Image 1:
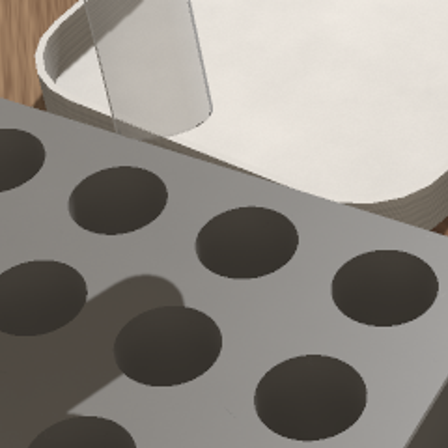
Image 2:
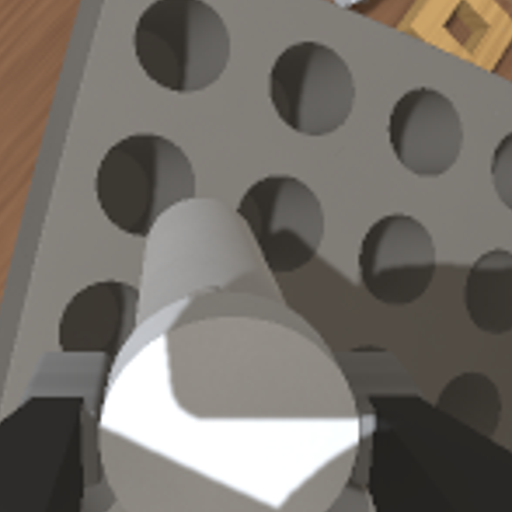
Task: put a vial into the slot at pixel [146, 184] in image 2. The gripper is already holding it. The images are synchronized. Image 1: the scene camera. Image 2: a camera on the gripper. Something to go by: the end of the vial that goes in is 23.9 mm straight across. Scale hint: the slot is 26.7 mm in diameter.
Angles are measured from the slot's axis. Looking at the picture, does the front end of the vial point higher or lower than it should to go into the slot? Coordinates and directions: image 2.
higher
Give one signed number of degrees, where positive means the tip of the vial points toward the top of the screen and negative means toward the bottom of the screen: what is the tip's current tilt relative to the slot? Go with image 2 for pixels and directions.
10
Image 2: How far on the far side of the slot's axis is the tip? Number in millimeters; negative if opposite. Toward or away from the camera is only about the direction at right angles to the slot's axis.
+1
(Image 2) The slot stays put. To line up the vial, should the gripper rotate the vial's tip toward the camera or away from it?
Rotate the tip 18° toward the camera.
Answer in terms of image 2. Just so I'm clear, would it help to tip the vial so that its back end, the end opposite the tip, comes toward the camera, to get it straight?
No
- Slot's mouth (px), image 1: (246, 242)
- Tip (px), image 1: (164, 122)
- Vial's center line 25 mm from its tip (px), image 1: (141, 19)
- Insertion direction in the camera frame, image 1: [0.07, 0.63, 0.78]
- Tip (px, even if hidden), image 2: (200, 251)
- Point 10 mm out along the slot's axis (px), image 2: (157, 183)
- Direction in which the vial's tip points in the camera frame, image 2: [0.00, -0.28, 0.96]
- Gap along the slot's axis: 38 mm
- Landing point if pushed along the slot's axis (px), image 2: (151, 247)
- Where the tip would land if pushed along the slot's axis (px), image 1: (184, 238)
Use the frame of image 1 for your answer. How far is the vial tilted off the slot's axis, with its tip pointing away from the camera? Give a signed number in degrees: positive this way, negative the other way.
-20
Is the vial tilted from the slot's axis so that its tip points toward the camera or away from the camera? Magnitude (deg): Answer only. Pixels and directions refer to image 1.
Toward, 20°
